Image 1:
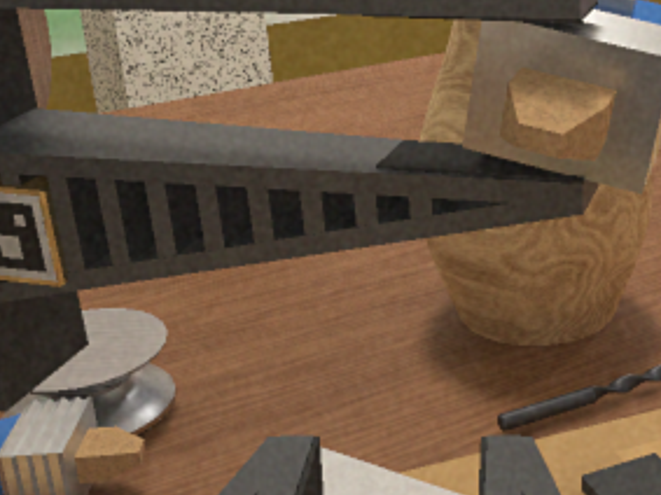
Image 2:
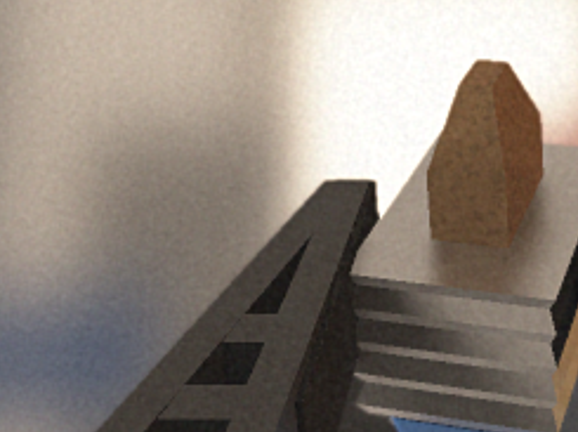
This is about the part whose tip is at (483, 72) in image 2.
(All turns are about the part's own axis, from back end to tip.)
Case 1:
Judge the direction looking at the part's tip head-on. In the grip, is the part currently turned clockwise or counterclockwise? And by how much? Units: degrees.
clockwise, 12°
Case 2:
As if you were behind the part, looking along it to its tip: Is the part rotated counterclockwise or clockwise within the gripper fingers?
counterclockwise
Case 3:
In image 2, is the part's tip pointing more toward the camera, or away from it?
toward
